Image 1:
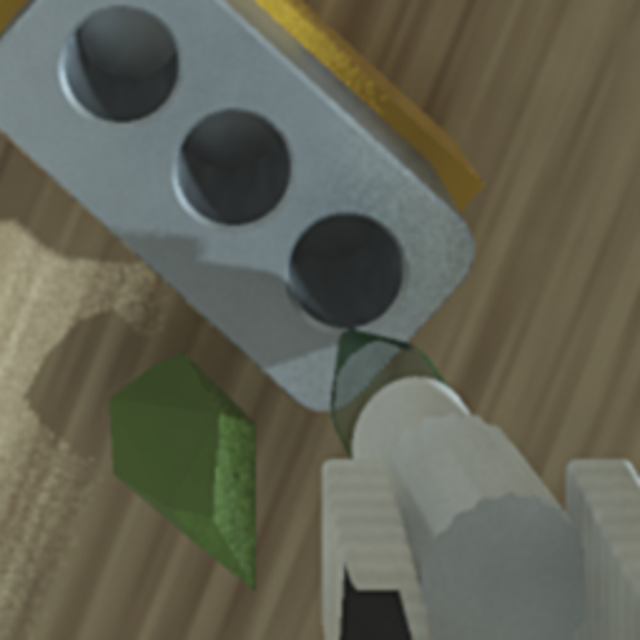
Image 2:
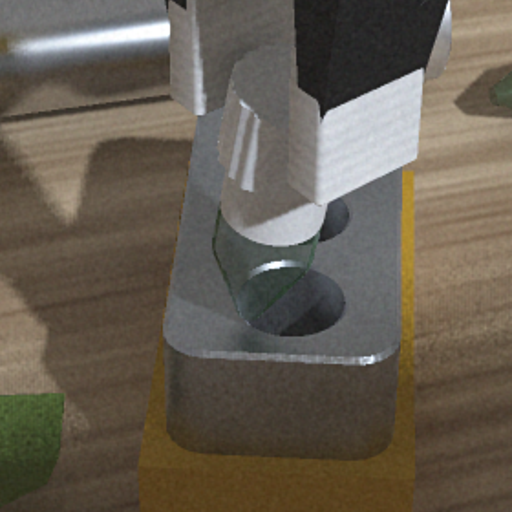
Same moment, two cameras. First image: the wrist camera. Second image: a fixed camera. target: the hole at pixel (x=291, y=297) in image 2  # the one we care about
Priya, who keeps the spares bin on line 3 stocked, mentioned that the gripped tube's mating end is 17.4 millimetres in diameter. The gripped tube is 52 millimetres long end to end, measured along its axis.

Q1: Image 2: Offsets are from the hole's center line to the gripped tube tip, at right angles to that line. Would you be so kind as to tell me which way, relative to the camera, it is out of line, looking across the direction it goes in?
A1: Toward the camera
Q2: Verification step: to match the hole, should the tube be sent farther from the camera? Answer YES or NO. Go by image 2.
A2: YES
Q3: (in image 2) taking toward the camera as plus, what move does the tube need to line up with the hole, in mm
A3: -6.6 mm
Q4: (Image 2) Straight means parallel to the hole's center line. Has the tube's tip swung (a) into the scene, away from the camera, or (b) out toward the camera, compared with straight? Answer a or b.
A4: a
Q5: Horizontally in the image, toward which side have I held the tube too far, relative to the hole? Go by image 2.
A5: The left.
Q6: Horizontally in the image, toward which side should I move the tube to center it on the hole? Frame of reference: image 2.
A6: The right.
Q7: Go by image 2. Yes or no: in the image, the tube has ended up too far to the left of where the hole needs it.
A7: Yes
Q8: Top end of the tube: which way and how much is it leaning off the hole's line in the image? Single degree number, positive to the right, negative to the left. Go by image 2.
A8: 9°
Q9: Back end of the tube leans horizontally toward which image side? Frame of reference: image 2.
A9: Right
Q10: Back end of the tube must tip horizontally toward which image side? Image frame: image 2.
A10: Left
